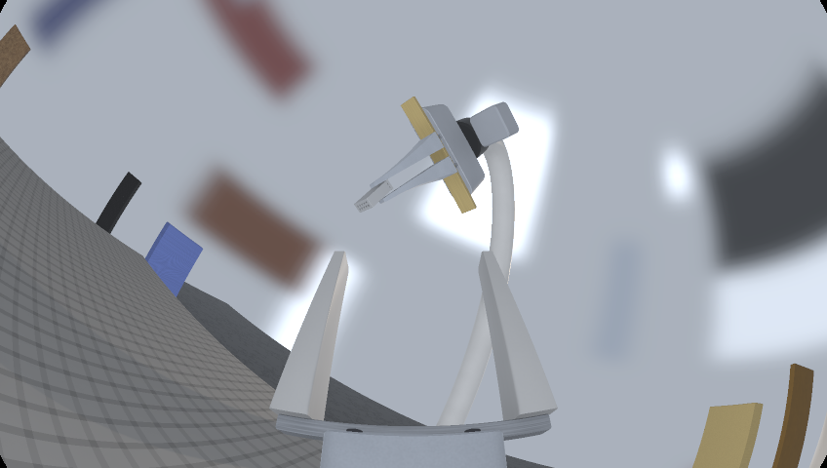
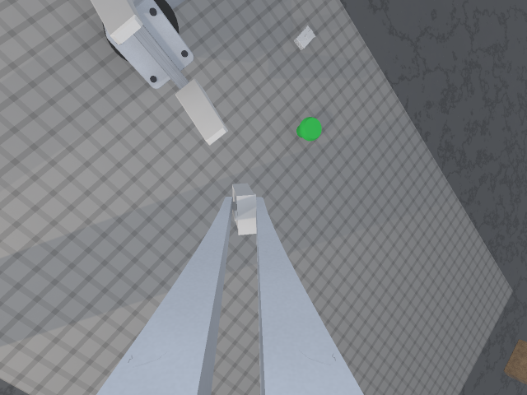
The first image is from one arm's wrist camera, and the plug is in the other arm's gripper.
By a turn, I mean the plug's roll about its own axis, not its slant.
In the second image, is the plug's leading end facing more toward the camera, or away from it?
Away
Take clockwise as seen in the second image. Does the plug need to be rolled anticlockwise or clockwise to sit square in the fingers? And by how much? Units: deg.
Clockwise, 3°
